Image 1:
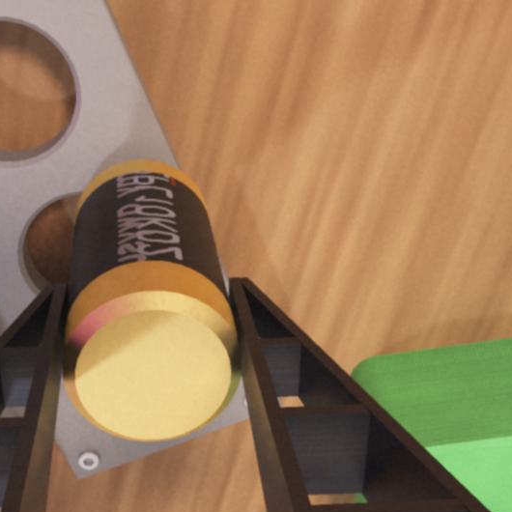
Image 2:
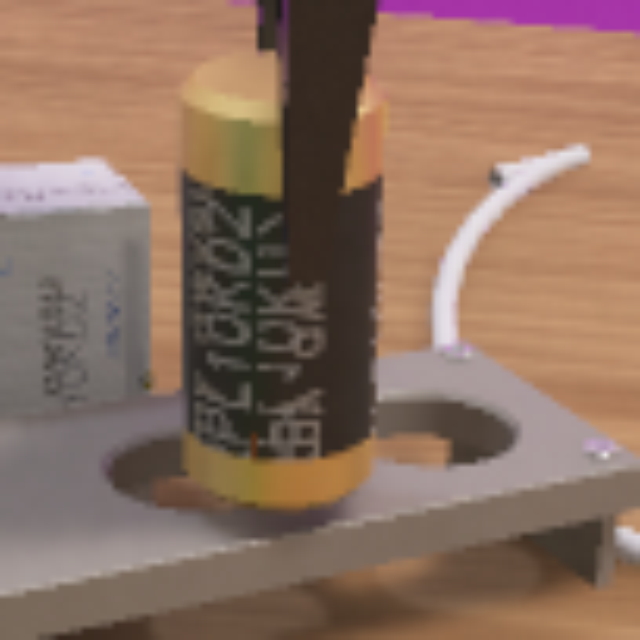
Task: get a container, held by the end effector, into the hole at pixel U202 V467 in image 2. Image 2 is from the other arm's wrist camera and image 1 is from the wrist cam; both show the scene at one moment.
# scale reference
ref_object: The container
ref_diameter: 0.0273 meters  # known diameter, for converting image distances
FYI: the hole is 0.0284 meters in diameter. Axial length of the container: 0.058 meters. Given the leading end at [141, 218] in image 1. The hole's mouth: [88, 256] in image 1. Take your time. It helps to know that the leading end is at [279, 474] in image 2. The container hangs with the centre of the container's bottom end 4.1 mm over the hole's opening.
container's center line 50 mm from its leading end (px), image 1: [151, 348]
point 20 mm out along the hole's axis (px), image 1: [83, 300]
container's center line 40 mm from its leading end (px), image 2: [281, 208]
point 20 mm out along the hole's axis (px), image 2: [202, 341]
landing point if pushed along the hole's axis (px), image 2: [278, 500]
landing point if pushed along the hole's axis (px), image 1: [141, 210]
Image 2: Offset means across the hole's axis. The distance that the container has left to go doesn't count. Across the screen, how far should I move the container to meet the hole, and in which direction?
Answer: 11.3 mm to the left
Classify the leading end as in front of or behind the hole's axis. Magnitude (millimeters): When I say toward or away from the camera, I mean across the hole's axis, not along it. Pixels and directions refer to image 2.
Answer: in front, 11.1 mm
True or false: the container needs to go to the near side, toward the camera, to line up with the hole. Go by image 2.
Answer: False
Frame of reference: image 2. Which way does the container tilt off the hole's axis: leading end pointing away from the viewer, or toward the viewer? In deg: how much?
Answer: away, 1°
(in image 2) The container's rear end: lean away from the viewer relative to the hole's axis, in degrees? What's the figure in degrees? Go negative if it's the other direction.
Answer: -1
